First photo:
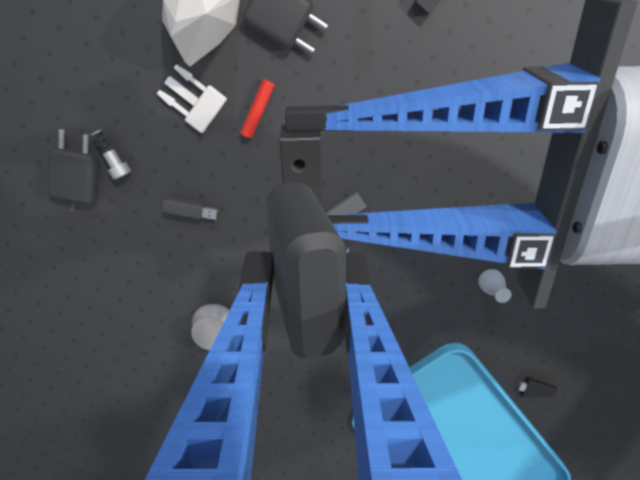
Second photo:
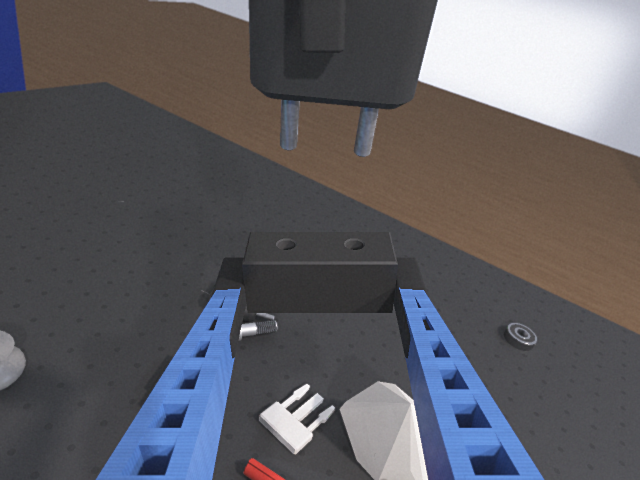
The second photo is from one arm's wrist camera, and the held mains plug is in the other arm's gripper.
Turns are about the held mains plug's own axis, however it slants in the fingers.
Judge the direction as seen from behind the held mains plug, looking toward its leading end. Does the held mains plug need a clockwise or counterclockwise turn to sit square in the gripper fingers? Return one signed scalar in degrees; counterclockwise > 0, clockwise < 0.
-3
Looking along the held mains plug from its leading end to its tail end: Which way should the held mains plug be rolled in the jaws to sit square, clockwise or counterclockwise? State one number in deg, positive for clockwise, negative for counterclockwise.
-3
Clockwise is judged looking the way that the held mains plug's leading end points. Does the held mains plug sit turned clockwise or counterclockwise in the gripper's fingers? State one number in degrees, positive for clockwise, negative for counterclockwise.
-3
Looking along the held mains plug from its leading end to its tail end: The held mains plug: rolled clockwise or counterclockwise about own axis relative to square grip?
clockwise
